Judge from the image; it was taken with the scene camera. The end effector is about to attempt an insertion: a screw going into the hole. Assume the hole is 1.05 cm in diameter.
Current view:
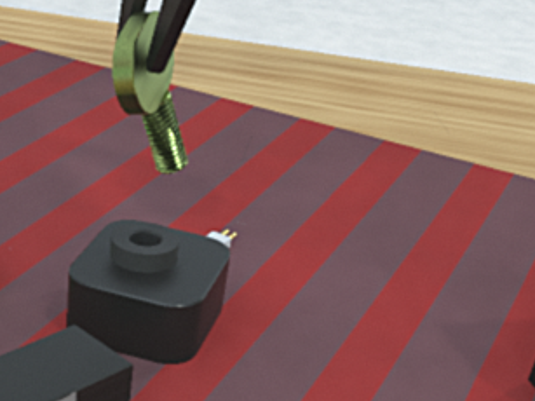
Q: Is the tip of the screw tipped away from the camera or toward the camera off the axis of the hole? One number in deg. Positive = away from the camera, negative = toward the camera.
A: +11
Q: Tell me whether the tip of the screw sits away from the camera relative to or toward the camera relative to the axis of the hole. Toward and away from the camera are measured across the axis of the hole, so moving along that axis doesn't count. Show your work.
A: Tip at (172, 165), hole at (145, 237)
Gap along the axis ≈ 30.0 mm
Pushed straight in, it lands at (163, 252)
Its miss has a component of 13.4 px toward the camera
Scale that way ≈ 1.45 px/mm
Offset = 13.4 / 1.45 = 9.2 mm
=> Toward
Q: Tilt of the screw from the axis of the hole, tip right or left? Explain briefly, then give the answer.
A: Tip at (172, 165)
30 mm back along its center line: (148, 76)
If it were straight, that would be at (182, 65)
The difference has a component of 33.4 px left
At about 3.52 px/mm, that's 33.4 / 3.52 = 9.5 mm
Its back end leans asin(9.5 / 30) = 18° that way, so its tip points right
=> Right
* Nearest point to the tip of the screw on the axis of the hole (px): (153, 151)
